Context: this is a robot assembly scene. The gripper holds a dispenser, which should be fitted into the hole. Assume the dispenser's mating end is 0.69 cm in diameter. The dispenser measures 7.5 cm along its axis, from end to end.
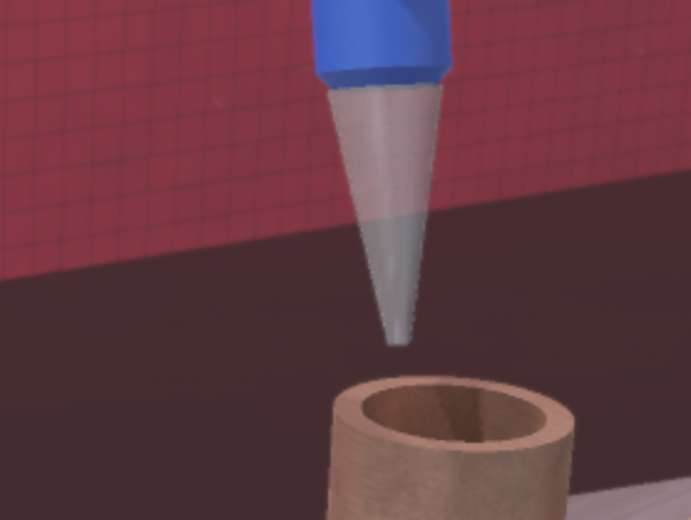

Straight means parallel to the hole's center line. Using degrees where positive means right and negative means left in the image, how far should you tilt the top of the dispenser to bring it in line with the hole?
7°

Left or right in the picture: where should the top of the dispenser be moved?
Right

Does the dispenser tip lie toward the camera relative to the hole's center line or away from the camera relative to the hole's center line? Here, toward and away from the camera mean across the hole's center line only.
Away

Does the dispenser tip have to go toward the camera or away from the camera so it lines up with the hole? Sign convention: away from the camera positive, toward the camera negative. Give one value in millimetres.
-2.0

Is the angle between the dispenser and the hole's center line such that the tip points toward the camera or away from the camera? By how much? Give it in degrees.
Toward, 15 degrees

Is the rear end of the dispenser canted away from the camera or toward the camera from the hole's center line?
Away

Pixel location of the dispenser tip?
(399, 344)

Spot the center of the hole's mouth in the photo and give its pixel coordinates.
(454, 412)

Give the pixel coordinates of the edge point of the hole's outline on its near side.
(452, 441)

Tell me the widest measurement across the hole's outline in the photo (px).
187 px

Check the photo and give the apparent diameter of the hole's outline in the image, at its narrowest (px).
56 px

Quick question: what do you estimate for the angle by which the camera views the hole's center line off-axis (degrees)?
73 degrees

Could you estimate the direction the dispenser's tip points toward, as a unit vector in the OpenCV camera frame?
[0.05, 0.98, 0.20]

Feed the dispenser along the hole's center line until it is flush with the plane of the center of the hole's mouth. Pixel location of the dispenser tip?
(395, 398)

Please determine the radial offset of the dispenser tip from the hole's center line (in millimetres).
4.2 mm
